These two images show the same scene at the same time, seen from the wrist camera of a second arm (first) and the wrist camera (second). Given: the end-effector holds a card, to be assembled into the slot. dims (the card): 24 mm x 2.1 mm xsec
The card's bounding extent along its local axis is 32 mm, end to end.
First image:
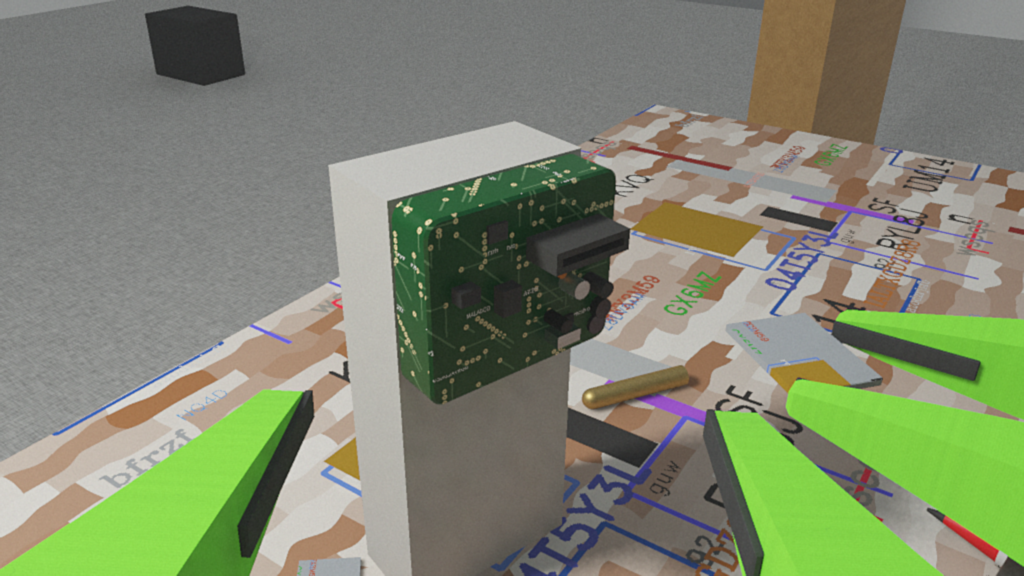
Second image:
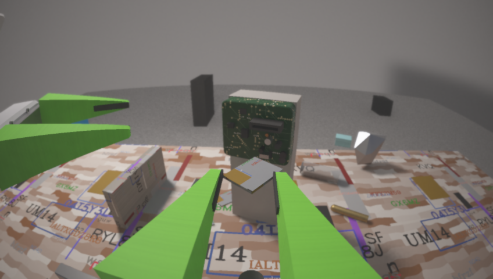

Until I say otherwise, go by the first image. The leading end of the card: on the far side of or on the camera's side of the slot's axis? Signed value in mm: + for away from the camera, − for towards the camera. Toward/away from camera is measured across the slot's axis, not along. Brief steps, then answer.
The first image: leading end at (765, 321), slot at (594, 251)
The second image: leading end at (268, 163), slot at (264, 127)
Let g be the gap along the axis, d the offset away from the first image's camera, and s the offset downward in the first image
s ≈ -4.4 mm
In the first image it looks 48.9 mm out along the axis: 0.77 g + 0.64 d + 0.01 s = 48.9
In the second image it looks 18.3 mm across the axis (right is positive): 1.0 d + 0.02 s = 18.3
Solving: g = 48.3 mm, d = 18.4 mm
Answer: +18.4
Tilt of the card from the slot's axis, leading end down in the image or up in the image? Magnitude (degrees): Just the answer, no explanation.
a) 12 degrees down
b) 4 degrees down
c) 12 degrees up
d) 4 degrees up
c
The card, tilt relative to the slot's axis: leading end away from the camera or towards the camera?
Away
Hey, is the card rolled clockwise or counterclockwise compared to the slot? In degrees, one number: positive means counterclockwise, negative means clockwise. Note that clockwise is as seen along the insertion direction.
-1
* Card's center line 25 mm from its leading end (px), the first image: (822, 373)
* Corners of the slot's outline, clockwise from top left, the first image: (563, 259), (624, 237), (624, 244), (562, 267)
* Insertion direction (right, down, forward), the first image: [-0.61, -0.38, 0.70]
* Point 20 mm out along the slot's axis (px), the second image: (257, 136)
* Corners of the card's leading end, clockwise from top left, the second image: (255, 156), (282, 168), (282, 171), (254, 159)
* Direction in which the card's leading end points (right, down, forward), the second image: [0.66, -0.31, 0.68]
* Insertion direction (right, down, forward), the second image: [0.36, -0.38, 0.85]
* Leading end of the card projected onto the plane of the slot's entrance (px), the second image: (283, 137)
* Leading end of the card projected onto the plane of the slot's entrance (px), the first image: (635, 256)
